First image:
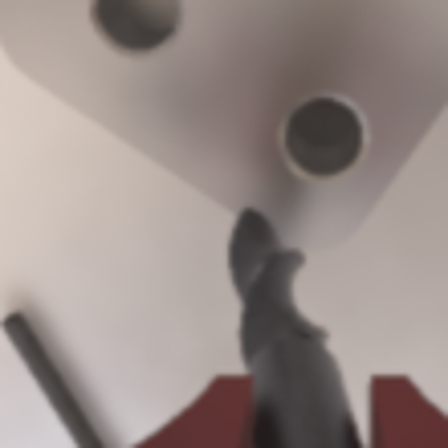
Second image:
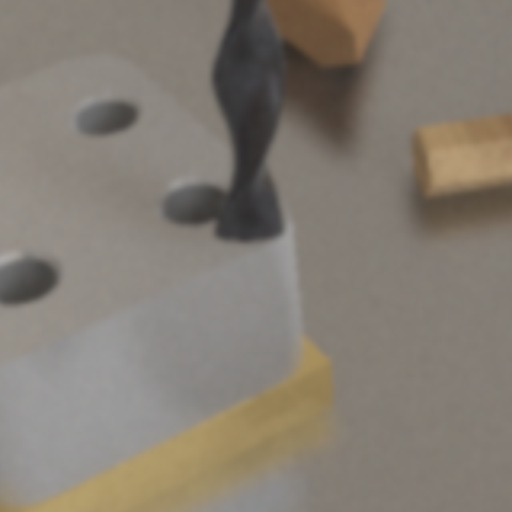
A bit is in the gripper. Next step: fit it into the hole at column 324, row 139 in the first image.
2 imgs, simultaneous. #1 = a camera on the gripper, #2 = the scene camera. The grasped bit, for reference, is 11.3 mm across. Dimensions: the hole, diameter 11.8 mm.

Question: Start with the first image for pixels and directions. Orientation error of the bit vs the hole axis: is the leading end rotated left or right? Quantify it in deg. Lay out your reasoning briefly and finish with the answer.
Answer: Leading end at (261, 239)
50 mm back along its center line: (293, 380)
If it were straight, that would be at (245, 364)
The difference has a component of 47.3 px right
At about 8.62 px/mm, that's 47.3 / 8.62 = 5.5 mm
Its rear end leans asin(5.5 / 50) = 6° that way, so its leading end points left
=> Left, 6 degrees
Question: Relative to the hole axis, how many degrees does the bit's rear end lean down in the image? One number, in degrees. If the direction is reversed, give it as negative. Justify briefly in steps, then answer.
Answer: Leading end at (261, 239)
50 mm back along its center line: (293, 380)
If it were straight, that would be at (245, 364)
The difference has a component of 17.4 px down in the image
At about 7.98 px/mm, that's 17.4 / 7.98 = 2.2 mm
Its rear end leans asin(2.2 / 50) = 3° that way, so its leading end points up in the image
=> 3
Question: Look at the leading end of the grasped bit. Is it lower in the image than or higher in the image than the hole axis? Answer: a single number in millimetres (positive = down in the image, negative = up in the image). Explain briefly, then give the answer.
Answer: Leading end at (261, 239), hole at (324, 139)
Gap along the axis ≈ 3.7 mm
Pushed straight in, it lands at (262, 232)
Its miss has a component of 93.5 px down in the image
Scale that way ≈ 6.52 px/mm
Offset = 93.5 / 6.52 = 14.3 mm
=> 14.3
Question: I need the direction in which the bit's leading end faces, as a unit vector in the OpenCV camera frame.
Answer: [-0.11, -0.49, 0.86]
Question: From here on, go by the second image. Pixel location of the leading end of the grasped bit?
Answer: (248, 233)
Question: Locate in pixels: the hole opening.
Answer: (195, 200)
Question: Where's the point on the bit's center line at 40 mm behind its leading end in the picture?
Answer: (247, 4)
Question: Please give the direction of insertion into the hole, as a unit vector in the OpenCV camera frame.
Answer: [0.12, 0.86, 0.50]
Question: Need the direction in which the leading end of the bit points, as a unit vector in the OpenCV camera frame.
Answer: [0.03, 0.90, 0.43]
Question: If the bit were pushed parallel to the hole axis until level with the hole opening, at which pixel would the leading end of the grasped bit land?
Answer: (251, 252)
